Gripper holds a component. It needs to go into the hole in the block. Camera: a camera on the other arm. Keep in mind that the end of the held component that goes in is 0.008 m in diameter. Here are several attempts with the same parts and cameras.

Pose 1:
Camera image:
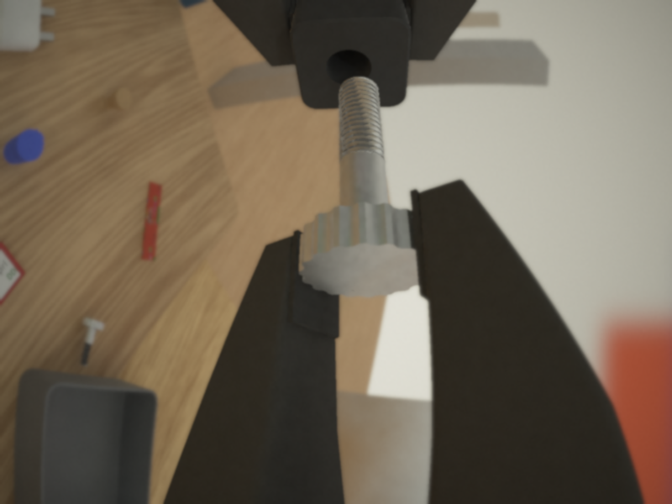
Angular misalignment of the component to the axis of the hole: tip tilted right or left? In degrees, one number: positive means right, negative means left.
-0.4
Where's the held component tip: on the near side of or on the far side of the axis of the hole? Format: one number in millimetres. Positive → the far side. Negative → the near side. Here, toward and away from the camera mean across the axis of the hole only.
3.3
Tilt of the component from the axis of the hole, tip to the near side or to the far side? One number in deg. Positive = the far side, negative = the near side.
0.2
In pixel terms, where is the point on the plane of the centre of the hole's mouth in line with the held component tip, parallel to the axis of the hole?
(358, 80)
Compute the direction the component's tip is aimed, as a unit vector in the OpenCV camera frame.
[0.00, -0.89, 0.45]

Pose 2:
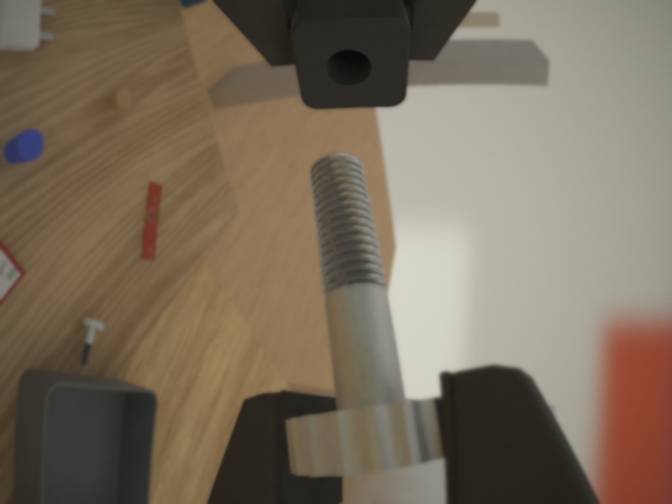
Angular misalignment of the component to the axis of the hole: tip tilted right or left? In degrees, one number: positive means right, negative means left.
-7.4
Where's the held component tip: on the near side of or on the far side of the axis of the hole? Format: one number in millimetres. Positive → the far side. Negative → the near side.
-3.1
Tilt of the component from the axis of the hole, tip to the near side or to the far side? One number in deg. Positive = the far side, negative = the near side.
0.7
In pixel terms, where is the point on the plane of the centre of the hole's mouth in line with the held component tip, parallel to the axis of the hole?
(337, 55)
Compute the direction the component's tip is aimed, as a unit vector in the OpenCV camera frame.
[-0.12, -0.88, 0.45]
